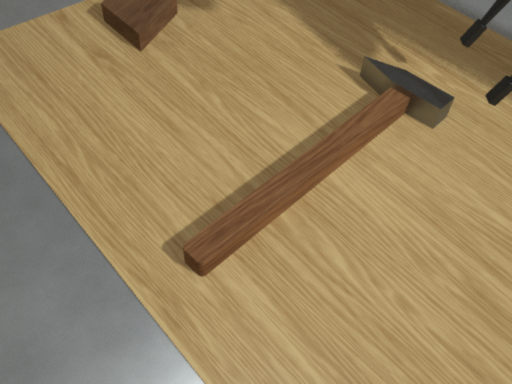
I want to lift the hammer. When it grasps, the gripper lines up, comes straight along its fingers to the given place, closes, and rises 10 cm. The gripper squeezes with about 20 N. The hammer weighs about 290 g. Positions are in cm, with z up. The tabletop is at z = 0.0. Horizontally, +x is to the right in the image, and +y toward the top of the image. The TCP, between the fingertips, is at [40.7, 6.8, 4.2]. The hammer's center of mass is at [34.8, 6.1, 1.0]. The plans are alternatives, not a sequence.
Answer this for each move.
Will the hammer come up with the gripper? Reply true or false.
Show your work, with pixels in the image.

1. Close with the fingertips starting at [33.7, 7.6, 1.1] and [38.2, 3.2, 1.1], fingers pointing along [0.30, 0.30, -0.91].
Open fingertips: [379, 91] and [442, 129]
Their height above the table: 1.1 cm
Way in: clear.
The fingers overlap it by 0.7 cm from their tips.
Width at the pads: 1.9 cm
Once gripped, the pads press on it head-on.
Weight: about 290 g
Center of mass: [395, 104]
The pads can hold that.
Answer: true

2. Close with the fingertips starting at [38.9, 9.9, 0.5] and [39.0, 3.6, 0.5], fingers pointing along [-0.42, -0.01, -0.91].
Open fingertips: [432, 81] and [450, 131]
Their height above the table: 0.5 cm
Way in: clear.
The fingers overlap it by 1.4 cm from their tips.
They meet a corner or a slope.
That's too steep for friction to hold.
Answer: false

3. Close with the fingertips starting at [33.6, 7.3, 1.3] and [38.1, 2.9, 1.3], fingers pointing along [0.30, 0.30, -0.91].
Open fingertips: [380, 91] and [444, 129]
Their height above the table: 1.3 cm
Way in: clear.
The fingers overlap it by 0.4 cm from their tips.
Width at the pads: 1.8 cm
Once gripped, the pads press on it head-on.
Weight: about 290 g
Center of mass: [395, 104]
The pads can hold that.
Answer: true
